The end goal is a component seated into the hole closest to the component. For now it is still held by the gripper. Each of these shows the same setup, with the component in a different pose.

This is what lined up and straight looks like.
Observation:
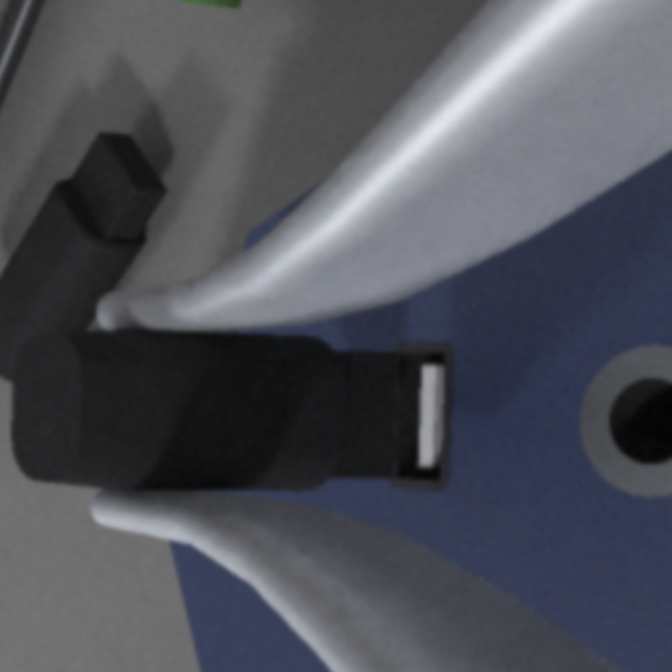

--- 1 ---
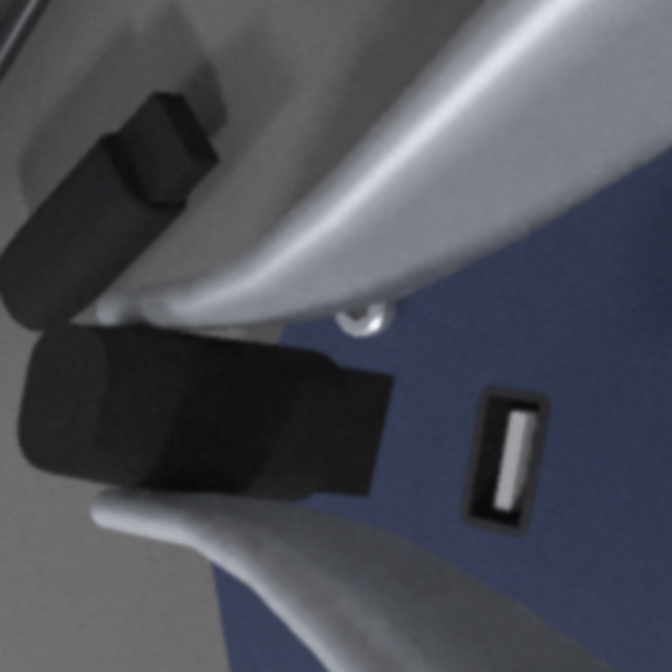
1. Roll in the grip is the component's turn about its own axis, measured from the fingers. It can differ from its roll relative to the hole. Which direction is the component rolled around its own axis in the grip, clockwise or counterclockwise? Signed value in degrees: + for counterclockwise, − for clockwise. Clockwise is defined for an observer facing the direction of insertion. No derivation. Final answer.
-9

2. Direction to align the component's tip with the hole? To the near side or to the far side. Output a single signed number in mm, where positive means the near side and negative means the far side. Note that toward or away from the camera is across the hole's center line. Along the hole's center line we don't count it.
3.4

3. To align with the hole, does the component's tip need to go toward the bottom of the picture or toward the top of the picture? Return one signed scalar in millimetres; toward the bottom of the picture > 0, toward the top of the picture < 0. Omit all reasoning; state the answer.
2.5
